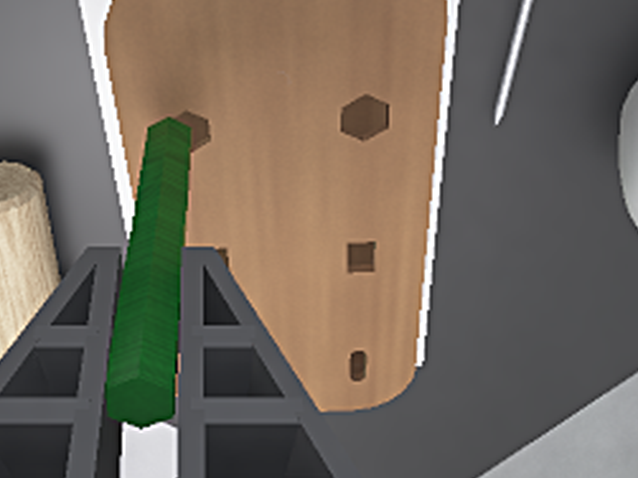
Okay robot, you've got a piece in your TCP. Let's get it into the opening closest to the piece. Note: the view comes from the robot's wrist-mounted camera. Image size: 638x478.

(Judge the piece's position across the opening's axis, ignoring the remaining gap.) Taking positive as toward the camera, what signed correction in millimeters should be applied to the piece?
-2.0 mm

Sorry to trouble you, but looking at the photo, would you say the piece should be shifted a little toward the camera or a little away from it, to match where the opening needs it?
away

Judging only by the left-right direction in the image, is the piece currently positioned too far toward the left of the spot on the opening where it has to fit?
Yes

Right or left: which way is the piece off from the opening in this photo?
It's off to the left.

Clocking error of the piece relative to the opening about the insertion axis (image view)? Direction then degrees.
CW 6 deg

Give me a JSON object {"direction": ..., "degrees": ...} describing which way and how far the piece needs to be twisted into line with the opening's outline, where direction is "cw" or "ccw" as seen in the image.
{"direction": "ccw", "degrees": 6}

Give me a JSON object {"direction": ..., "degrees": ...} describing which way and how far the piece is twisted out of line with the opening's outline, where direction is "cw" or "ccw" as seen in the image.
{"direction": "cw", "degrees": 6}
